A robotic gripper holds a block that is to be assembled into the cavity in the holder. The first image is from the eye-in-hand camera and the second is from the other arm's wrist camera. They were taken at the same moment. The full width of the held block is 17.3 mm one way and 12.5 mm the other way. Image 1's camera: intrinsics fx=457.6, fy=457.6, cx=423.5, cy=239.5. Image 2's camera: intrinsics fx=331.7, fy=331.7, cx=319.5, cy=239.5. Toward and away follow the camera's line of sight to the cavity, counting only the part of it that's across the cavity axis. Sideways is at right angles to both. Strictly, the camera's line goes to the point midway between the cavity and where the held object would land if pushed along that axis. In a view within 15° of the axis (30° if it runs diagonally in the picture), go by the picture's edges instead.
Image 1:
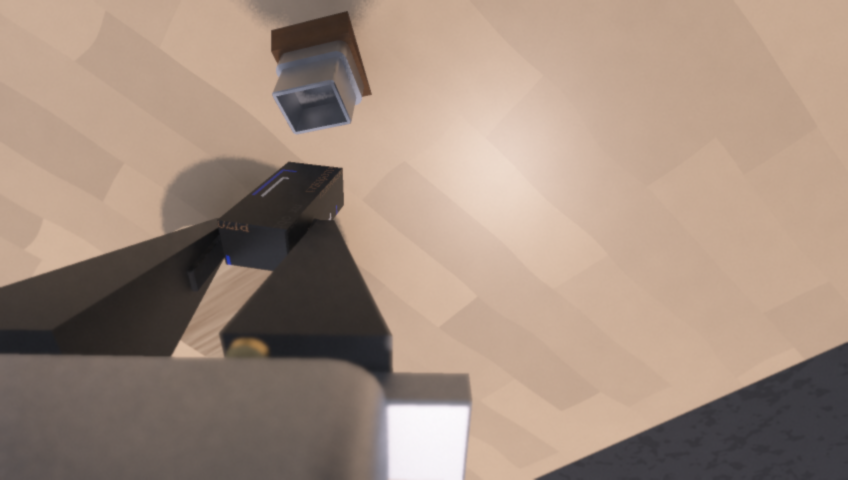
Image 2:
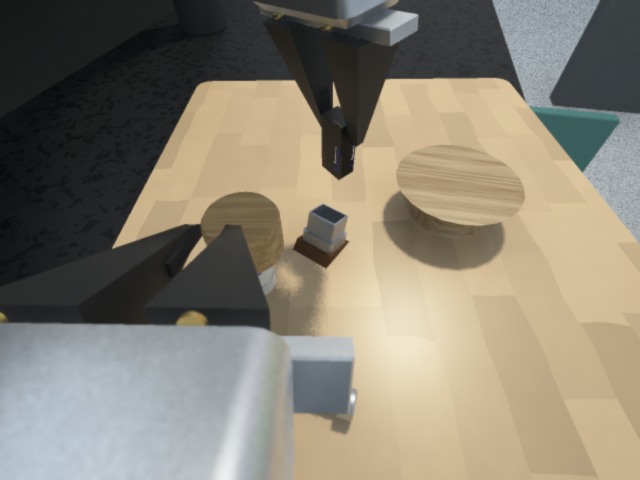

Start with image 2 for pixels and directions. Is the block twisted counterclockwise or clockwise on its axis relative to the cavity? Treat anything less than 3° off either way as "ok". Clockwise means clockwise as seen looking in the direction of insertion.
Clockwise
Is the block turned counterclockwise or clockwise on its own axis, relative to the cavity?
Clockwise
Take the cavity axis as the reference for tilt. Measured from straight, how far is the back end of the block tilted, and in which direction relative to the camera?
21°, toward the camera
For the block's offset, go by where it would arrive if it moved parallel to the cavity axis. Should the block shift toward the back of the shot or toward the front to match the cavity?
Toward the front
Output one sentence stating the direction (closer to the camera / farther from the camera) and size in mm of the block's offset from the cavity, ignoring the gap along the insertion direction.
The block is 9 mm farther from the camera.
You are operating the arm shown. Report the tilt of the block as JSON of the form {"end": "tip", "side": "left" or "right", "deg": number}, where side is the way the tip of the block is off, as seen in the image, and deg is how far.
{"end": "tip", "side": "right", "deg": 6}
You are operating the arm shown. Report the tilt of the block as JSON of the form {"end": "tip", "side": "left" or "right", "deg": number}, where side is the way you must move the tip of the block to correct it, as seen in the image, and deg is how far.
{"end": "tip", "side": "left", "deg": 6}
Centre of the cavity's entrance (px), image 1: [312, 109]
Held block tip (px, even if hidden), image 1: [317, 182]
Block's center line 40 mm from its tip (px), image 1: [255, 247]
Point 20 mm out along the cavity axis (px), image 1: [301, 146]
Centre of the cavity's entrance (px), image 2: [328, 213]
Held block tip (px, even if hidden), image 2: [337, 169]
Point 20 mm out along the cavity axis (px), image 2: [333, 188]
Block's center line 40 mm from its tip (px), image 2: [339, 117]
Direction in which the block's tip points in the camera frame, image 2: [0.01, 0.55, 0.83]
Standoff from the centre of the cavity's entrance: 30 mm
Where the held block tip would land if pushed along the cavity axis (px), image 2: [329, 207]
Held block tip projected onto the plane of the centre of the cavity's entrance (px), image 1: [331, 125]
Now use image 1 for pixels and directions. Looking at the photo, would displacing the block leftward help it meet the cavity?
Yes
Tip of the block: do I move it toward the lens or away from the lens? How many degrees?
Toward the lens, 15°
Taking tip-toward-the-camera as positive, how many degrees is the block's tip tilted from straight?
-15 degrees
